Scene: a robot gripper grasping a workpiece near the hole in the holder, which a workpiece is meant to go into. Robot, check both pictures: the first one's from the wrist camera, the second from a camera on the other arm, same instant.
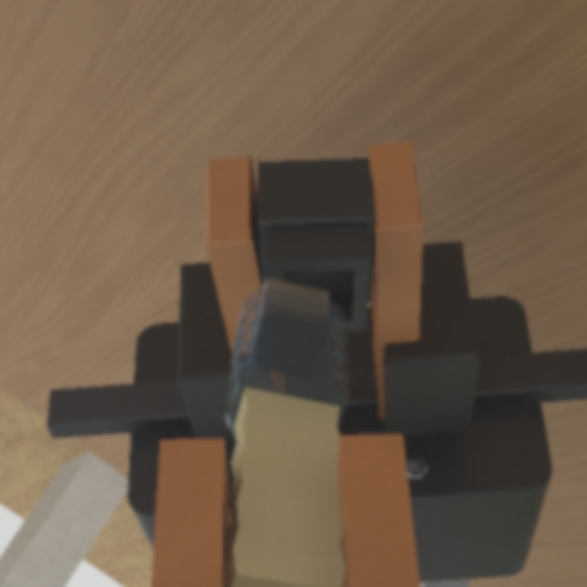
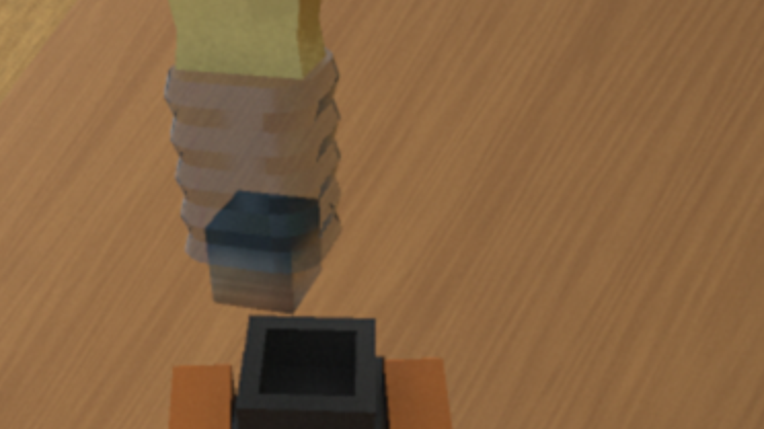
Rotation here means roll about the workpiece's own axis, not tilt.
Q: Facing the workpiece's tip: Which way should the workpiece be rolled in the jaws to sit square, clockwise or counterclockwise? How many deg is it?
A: clockwise, 14.9°
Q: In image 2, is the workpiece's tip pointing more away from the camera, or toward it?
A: away
